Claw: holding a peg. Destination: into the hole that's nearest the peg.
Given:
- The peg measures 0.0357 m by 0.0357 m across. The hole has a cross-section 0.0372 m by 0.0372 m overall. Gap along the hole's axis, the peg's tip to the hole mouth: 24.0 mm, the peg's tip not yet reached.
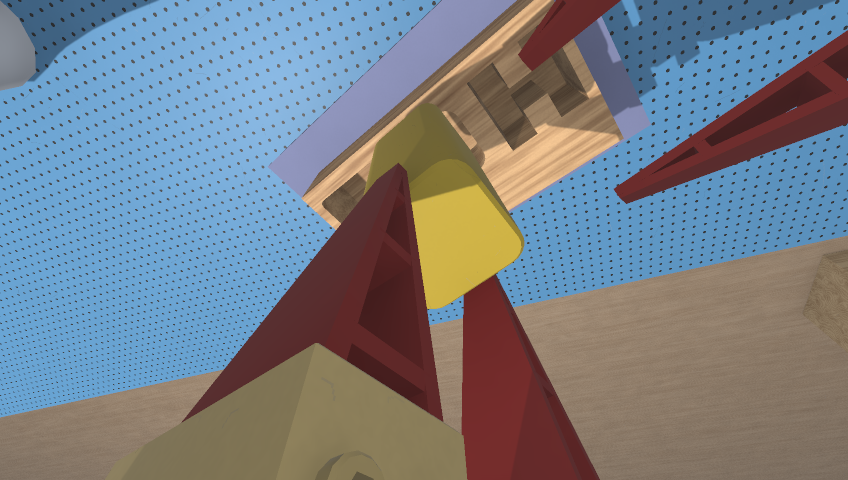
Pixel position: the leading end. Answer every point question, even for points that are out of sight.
(423, 154)
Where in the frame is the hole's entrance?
(441, 155)
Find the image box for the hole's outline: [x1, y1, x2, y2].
[392, 104, 490, 199]
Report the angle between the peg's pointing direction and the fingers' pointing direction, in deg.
7.8
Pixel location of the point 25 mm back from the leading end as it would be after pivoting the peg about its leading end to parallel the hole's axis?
(421, 176)
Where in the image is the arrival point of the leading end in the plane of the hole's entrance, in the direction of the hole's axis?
(424, 137)
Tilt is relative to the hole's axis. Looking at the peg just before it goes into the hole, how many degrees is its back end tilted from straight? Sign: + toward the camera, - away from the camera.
+4.0°
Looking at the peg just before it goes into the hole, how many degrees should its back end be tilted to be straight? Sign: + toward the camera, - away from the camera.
-4.0°
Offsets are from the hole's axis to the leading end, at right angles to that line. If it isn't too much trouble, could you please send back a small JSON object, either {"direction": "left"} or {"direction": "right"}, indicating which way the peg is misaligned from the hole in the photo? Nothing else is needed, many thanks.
{"direction": "left"}
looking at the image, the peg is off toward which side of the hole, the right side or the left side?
the left side
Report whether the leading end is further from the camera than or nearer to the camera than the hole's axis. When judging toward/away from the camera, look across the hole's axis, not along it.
Nearer
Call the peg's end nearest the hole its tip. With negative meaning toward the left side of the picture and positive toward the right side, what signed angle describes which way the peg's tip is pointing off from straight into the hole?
-4.8°
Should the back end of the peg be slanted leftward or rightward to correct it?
It should be slanted leftward.
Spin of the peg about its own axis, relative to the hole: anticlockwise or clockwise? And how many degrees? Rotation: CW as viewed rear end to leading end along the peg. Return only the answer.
0.0 deg
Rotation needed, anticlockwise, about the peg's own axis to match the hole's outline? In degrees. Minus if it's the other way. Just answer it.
0.0
